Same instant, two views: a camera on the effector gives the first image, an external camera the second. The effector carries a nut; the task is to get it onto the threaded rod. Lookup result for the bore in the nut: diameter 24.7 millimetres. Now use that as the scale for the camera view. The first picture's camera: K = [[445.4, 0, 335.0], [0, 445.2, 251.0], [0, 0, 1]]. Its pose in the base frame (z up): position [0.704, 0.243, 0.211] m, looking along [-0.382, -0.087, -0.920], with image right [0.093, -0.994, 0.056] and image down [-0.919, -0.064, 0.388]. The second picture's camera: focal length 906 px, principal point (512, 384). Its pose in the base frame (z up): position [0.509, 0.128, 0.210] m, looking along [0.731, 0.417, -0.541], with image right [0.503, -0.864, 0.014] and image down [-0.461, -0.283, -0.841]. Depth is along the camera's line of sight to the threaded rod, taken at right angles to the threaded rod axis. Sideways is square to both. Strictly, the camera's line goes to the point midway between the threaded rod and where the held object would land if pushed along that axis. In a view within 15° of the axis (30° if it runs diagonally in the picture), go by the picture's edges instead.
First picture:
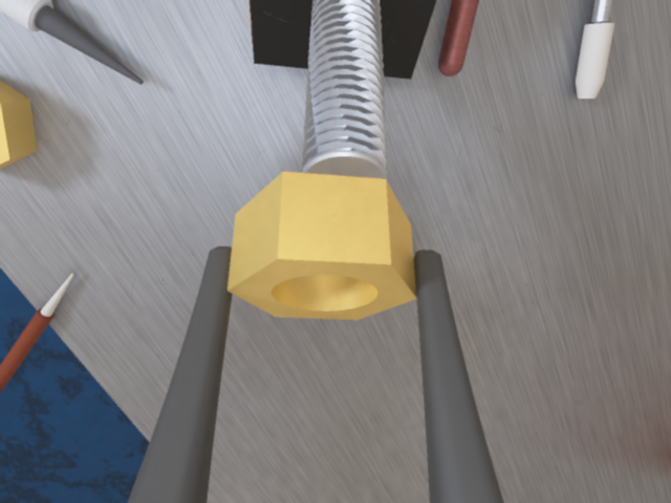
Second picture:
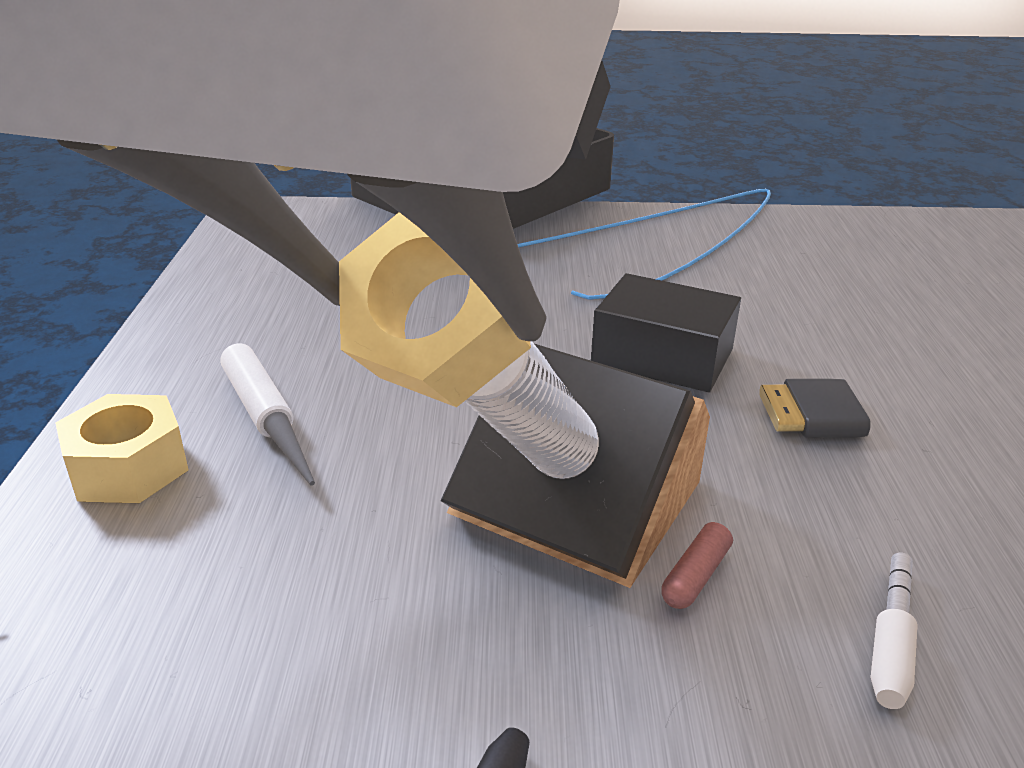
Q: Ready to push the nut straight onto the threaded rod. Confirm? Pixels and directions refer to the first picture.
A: Not yet. Tilt the nut's tail end 2 deg toward the camera, pivoting on its leading end. Move the nut 4.8 mm right and 2.6 mm away from the camera. Then guide it straight on.
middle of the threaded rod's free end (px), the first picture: (344, 182)
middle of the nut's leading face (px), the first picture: (325, 218)
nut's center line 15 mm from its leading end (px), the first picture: (324, 273)
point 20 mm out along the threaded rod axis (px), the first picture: (343, 247)
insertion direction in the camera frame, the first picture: [0.02, -0.89, 0.46]
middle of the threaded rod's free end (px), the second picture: (484, 355)
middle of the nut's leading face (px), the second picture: (451, 321)
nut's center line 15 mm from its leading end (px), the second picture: (427, 296)
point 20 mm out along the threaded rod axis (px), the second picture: (455, 323)
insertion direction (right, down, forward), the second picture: [0.31, 0.35, 0.88]
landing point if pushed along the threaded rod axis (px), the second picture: (470, 342)
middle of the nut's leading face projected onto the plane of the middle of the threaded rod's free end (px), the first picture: (326, 175)
